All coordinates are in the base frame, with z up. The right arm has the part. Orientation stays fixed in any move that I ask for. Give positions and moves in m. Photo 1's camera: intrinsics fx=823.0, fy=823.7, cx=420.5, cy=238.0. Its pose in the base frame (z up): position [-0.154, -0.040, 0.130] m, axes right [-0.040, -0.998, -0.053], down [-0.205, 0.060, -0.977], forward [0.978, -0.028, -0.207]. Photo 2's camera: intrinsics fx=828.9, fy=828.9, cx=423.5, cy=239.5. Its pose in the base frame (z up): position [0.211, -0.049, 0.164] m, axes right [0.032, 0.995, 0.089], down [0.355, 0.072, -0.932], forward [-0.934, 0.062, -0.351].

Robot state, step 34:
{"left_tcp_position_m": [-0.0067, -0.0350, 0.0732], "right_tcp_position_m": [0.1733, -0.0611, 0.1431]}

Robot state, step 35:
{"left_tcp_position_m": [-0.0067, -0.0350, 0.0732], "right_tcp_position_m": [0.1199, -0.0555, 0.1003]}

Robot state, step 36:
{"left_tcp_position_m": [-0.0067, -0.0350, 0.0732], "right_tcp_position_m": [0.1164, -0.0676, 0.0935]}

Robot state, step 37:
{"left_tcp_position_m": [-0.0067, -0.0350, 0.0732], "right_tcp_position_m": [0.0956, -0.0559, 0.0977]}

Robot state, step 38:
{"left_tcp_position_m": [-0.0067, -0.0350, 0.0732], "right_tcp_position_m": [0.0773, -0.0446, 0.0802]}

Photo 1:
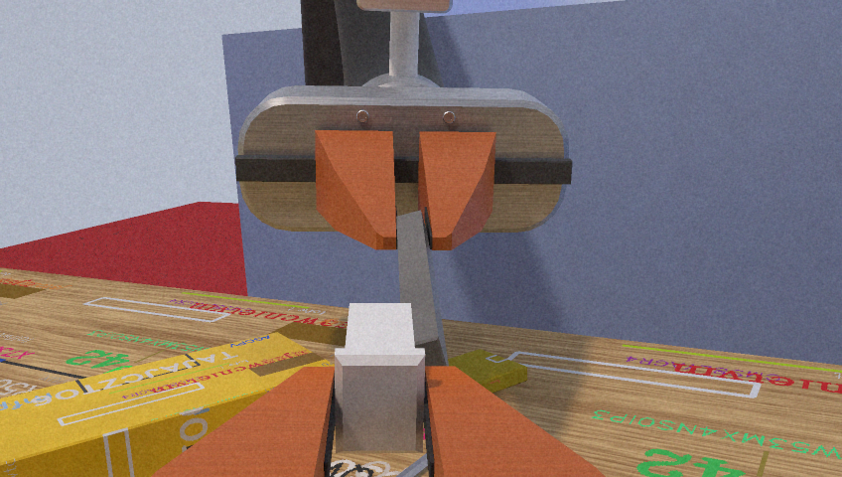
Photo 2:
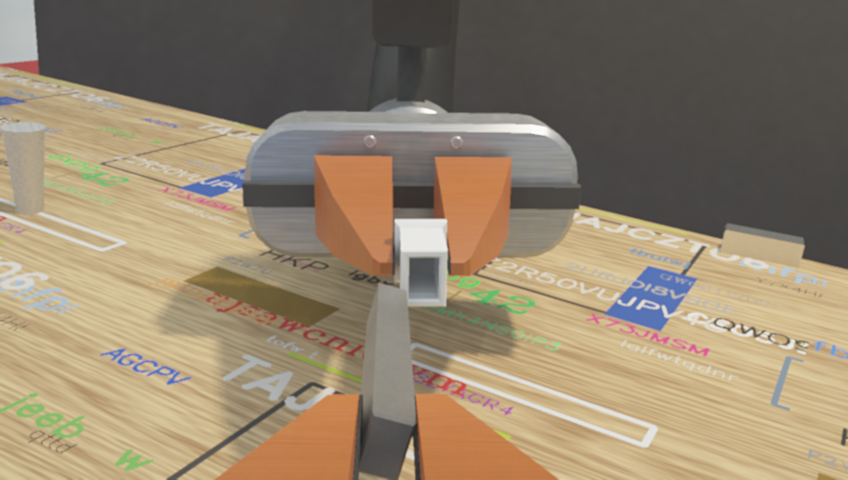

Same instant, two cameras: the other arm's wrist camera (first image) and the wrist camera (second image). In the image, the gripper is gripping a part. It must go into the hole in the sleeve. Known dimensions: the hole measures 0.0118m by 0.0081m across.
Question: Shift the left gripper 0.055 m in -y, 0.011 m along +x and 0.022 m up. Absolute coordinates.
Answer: [0.0043, -0.0900, 0.0952]
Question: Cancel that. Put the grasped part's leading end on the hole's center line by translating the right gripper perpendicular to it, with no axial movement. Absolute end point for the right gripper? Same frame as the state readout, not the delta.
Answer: [0.0766, -0.0352, 0.0877]
